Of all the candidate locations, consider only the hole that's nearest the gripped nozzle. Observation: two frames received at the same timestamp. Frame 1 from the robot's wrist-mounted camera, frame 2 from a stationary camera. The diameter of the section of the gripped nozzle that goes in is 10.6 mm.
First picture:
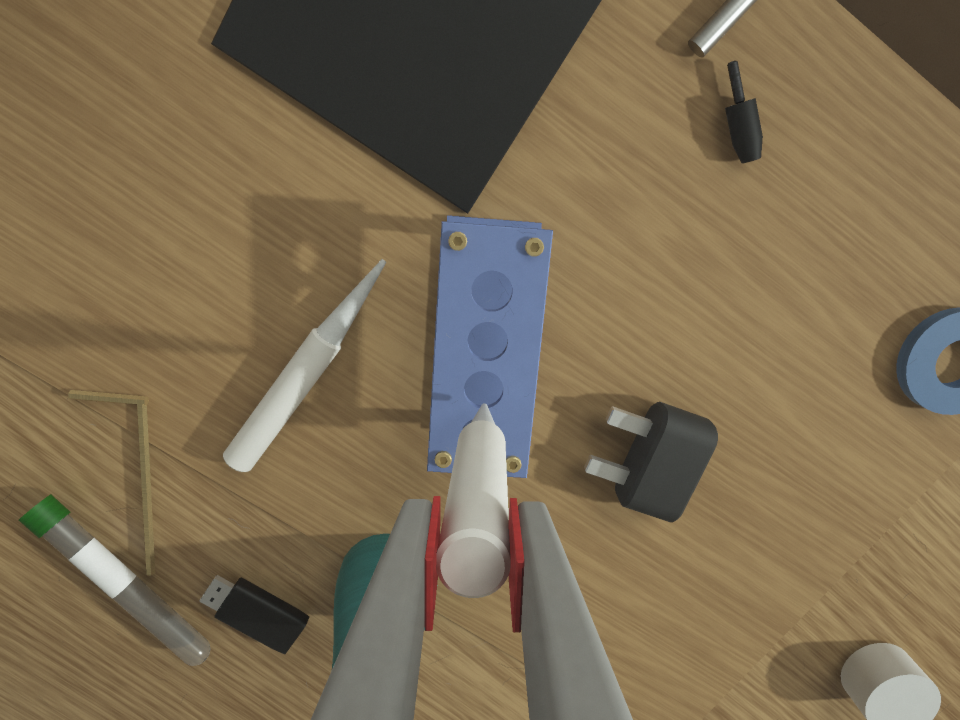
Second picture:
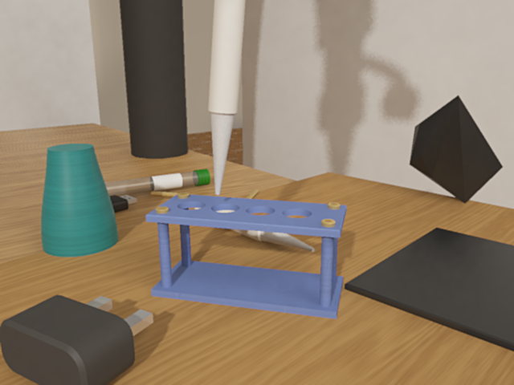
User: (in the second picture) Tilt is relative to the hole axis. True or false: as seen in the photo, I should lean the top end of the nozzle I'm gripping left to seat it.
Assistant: True

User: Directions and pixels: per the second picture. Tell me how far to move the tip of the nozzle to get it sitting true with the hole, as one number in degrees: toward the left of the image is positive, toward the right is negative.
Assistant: -5.1°

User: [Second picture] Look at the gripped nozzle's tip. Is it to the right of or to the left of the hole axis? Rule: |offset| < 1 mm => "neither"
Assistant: Left

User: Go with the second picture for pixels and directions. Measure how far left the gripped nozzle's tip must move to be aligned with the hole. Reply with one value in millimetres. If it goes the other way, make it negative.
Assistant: -3

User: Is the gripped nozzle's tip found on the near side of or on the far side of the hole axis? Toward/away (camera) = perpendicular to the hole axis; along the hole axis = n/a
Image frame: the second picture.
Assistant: Far side

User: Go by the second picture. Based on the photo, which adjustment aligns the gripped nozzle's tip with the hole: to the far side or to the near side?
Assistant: Near side
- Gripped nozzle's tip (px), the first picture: (484, 406)
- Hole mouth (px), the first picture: (483, 390)
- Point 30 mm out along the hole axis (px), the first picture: (484, 422)
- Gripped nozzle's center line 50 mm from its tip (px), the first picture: (480, 458)
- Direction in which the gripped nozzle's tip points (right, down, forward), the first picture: [0.03, -0.19, 0.98]
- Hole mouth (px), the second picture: (225, 207)
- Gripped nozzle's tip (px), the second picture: (217, 194)
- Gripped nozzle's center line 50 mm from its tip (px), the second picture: (224, 83)
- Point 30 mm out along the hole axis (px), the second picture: (223, 144)
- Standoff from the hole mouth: 7 mm
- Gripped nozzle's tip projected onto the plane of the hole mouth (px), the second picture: (217, 207)
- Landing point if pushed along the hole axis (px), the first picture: (484, 399)

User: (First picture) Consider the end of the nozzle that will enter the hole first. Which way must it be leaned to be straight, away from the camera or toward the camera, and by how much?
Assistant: Toward the camera, 4.9°
